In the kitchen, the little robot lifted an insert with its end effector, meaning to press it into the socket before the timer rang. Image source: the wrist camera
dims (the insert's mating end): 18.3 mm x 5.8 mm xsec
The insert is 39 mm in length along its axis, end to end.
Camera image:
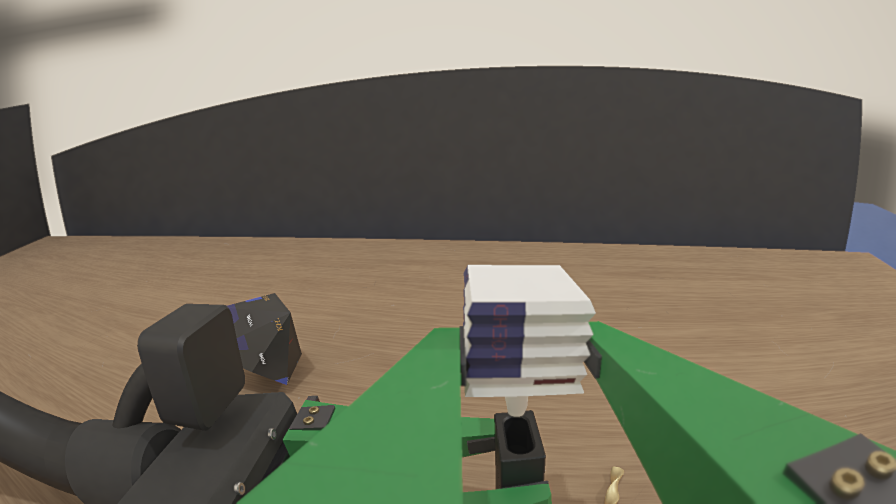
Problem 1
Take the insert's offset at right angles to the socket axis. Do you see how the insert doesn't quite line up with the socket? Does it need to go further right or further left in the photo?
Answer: It needs to go further right.
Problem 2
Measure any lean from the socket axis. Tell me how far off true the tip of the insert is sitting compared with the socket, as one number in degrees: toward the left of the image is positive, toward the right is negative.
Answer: 4°
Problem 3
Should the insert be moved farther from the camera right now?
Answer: Yes
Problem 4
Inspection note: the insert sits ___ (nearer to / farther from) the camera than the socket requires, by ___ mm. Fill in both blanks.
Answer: Nearer to, 3.7 mm
